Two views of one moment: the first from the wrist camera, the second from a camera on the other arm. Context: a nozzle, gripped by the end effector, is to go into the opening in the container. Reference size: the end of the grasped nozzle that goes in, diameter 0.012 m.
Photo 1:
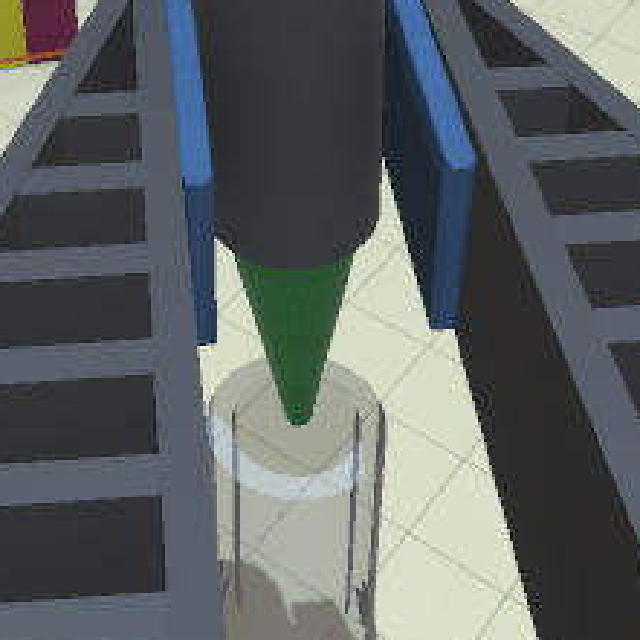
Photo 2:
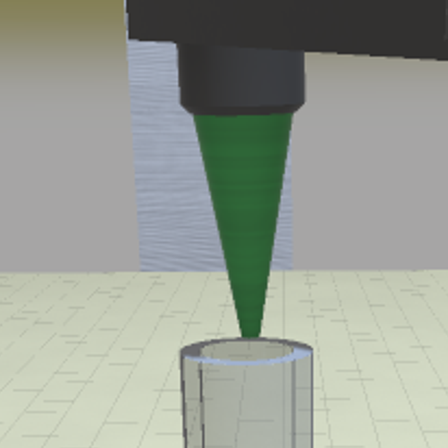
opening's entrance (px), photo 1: (295, 422)
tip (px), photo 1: (298, 415)
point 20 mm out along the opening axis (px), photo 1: (298, 272)
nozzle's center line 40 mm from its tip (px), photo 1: (289, 87)
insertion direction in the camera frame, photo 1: [0.04, 0.83, 0.56]
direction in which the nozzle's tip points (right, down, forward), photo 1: [0.07, 0.82, 0.57]
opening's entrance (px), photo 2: (246, 350)
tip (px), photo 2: (250, 336)
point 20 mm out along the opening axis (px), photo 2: (242, 186)
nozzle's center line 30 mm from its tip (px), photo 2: (241, 79)
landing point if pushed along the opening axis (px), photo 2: (251, 351)
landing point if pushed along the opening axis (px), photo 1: (298, 428)
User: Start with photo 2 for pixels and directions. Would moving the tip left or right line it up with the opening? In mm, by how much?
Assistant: left, 0.6 mm
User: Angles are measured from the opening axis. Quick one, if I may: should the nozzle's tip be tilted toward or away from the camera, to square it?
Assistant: Toward
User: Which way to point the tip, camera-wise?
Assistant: Toward the camera.
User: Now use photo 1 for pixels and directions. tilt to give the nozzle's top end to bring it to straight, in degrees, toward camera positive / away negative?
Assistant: -2°
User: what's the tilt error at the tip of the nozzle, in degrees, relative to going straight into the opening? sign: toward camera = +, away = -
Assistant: -2°
